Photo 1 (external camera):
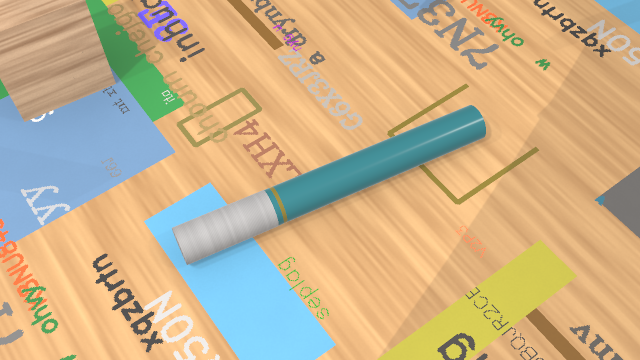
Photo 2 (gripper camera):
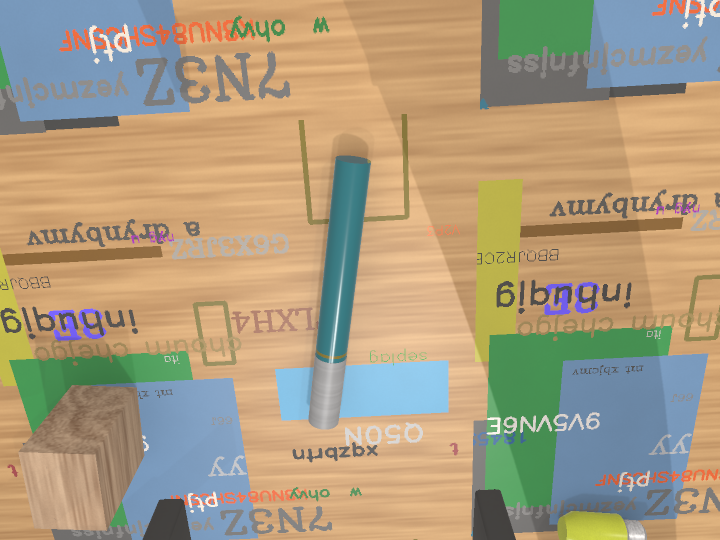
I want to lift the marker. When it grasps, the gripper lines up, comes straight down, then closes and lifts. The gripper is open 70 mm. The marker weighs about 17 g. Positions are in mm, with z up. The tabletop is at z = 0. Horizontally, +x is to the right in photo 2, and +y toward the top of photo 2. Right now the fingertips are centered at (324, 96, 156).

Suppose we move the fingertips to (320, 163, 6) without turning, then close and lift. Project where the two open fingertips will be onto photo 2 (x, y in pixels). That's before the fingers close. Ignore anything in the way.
(254, 147) and (413, 142)

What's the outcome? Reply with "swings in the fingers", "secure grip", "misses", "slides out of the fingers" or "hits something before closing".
secure grip
